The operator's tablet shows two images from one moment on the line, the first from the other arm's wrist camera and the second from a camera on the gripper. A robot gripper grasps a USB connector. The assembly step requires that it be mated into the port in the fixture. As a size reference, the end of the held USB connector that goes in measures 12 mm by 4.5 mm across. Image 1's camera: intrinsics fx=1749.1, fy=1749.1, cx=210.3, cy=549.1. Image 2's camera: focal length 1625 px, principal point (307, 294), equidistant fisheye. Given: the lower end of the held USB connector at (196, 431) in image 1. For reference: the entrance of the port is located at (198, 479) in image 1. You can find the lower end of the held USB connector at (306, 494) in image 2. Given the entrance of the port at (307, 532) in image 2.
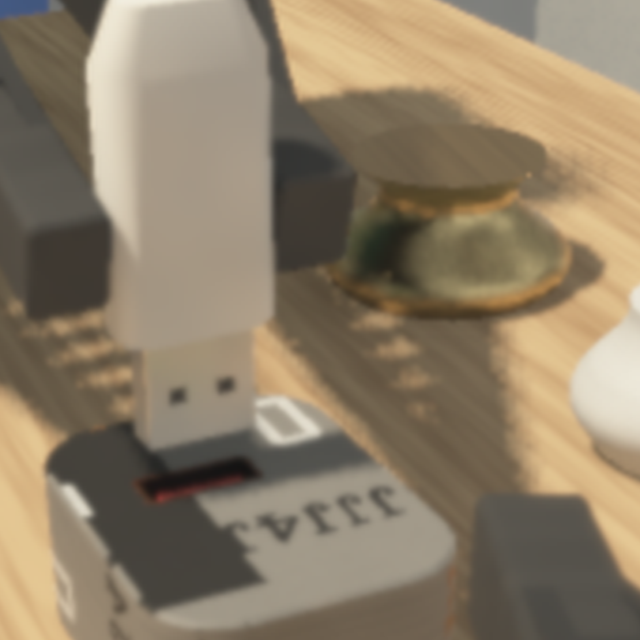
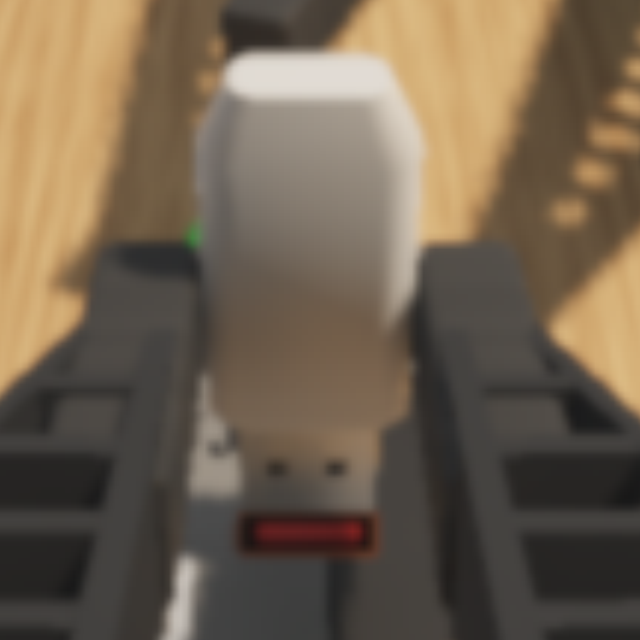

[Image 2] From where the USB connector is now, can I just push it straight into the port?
Yes. It's lined up and straight, so guide it straight in.
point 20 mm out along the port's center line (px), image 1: (190, 304)
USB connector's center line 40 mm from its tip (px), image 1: (177, 48)
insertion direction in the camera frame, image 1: [0.04, 0.85, 0.52]
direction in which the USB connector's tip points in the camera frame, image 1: [0.04, 0.85, 0.52]
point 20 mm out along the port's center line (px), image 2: (307, 378)
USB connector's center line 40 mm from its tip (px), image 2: (308, 132)
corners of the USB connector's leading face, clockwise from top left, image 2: (241, 475), (371, 476), (373, 512), (239, 511)
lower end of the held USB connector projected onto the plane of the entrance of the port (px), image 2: (306, 534)
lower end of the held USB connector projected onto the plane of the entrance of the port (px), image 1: (198, 478)
